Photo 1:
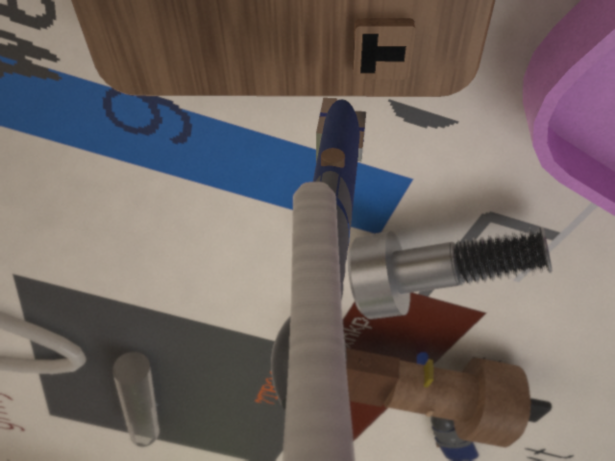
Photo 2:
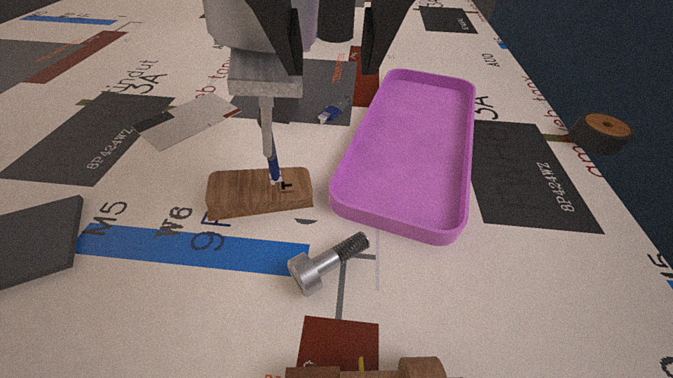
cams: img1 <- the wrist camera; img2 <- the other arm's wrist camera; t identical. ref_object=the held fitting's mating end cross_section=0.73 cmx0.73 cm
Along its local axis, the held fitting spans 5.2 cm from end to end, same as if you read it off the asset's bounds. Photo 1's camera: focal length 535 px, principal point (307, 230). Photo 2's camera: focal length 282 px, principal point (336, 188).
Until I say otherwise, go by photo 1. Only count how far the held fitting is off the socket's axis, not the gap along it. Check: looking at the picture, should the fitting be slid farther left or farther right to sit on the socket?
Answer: Farther right
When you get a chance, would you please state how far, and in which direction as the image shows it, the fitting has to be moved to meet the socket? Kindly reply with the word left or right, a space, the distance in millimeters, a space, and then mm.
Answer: right 7 mm
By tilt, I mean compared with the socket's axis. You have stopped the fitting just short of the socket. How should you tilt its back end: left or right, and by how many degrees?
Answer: Right, 5°
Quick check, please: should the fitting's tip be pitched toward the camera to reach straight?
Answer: Yes
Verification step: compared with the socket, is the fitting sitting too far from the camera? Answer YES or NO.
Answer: YES
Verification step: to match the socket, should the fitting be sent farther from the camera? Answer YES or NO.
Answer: NO
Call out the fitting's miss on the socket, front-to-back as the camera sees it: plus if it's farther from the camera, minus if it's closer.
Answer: +5 mm
